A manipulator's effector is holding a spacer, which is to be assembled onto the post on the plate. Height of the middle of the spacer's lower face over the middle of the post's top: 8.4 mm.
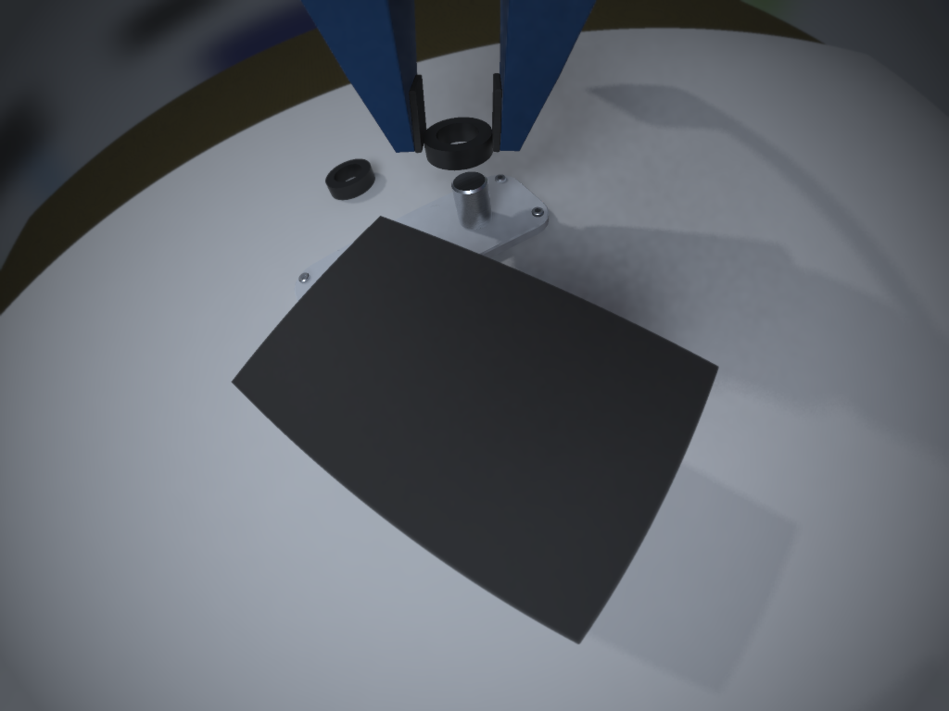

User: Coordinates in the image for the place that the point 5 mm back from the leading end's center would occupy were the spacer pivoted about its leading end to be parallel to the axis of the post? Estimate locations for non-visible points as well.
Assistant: (457, 139)
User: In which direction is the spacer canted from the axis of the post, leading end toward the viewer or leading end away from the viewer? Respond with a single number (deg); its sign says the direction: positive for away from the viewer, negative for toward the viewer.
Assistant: 0
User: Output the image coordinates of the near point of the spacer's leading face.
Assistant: (463, 170)
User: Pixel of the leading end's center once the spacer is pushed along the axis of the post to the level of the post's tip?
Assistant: (463, 172)
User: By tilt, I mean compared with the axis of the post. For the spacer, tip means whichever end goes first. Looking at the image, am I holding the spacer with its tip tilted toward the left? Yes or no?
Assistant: Yes
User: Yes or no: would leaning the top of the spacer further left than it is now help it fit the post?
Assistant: yes
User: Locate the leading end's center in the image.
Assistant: (459, 152)
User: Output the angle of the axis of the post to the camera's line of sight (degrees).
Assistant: 53
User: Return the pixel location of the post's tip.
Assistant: (469, 180)
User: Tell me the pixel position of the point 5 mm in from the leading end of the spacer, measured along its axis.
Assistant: (458, 139)
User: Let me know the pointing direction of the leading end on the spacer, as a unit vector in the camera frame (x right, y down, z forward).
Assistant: [0.08, 0.47, 0.88]
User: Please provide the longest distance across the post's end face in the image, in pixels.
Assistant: 32
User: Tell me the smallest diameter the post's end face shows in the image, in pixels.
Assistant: 19
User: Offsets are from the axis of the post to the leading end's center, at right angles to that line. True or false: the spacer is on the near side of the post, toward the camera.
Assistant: False
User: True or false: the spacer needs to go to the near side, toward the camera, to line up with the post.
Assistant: True
